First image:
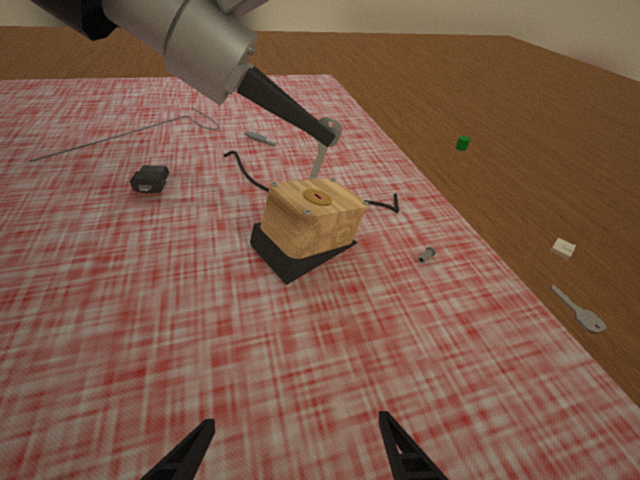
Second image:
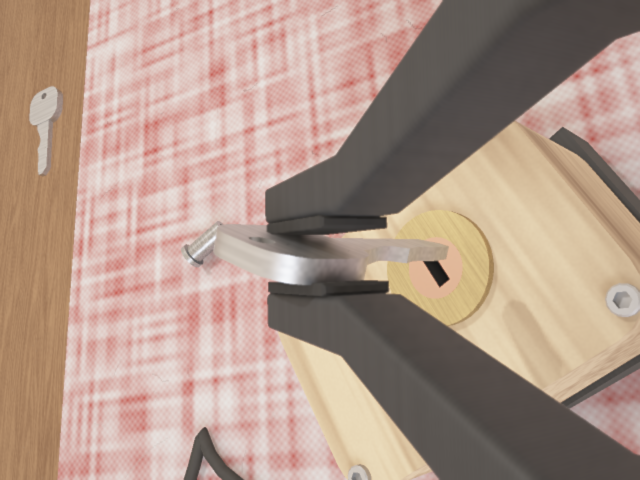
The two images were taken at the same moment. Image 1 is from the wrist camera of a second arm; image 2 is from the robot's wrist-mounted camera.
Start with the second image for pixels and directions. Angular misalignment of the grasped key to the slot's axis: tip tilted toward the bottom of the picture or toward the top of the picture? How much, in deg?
up, 5°
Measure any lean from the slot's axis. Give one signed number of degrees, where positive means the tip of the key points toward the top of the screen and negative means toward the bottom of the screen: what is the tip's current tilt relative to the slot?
5
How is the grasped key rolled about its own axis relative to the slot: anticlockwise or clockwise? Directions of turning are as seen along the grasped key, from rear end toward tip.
anticlockwise
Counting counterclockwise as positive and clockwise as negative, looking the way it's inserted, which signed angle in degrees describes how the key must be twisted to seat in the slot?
-36°
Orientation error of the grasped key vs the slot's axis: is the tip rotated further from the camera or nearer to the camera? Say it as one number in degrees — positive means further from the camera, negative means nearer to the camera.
-3
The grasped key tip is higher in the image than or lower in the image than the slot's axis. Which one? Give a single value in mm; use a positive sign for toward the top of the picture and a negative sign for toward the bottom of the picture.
3.8
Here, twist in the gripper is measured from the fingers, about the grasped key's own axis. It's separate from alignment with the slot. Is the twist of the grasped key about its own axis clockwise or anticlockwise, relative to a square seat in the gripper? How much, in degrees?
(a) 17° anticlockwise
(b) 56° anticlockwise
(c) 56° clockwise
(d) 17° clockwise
d
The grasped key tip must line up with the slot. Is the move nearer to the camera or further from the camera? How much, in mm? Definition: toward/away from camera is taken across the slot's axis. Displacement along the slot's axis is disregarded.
further, 10.9 mm
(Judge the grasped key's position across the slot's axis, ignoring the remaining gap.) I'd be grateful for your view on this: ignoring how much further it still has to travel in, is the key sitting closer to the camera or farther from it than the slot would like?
closer
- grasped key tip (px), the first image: (311, 178)
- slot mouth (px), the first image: (317, 196)
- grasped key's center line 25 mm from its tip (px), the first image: (320, 151)
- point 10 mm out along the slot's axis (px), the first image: (321, 186)
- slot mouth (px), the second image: (434, 267)
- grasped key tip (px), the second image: (442, 251)
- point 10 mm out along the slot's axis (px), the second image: (411, 265)
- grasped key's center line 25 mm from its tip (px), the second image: (361, 251)
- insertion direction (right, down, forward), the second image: [0.66, 0.09, 0.74]
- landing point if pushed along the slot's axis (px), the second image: (479, 256)
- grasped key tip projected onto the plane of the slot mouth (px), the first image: (306, 194)
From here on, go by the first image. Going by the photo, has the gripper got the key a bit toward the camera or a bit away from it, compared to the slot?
A bit toward the camera, 4.7 mm.
